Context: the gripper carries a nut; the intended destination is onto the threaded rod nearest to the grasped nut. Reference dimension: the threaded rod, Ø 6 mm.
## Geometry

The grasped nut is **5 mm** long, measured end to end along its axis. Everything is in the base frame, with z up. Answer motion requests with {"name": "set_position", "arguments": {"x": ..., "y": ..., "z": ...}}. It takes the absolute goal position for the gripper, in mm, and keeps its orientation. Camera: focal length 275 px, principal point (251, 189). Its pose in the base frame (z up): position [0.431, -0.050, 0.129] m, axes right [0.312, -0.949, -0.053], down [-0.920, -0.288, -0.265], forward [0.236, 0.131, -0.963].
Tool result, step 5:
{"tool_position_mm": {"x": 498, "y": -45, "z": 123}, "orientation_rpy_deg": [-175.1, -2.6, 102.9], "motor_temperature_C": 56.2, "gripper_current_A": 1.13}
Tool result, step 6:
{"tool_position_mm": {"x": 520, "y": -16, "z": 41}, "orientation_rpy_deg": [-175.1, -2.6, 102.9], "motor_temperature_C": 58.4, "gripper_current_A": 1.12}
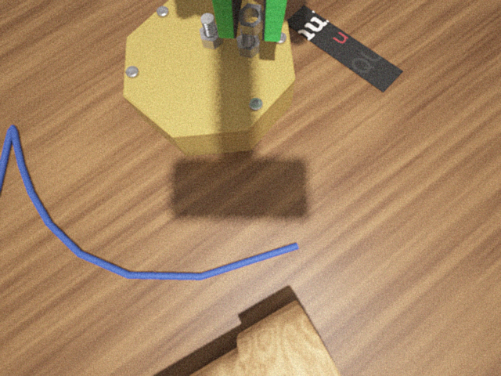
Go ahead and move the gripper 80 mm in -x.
{"name": "set_position", "arguments": {"x": 440, "y": -16, "z": 41}}
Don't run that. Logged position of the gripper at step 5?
{"x": 498, "y": -45, "z": 123}
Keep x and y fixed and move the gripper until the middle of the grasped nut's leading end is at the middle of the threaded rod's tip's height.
{"name": "set_position", "arguments": {"x": 520, "y": -16, "z": 38}}
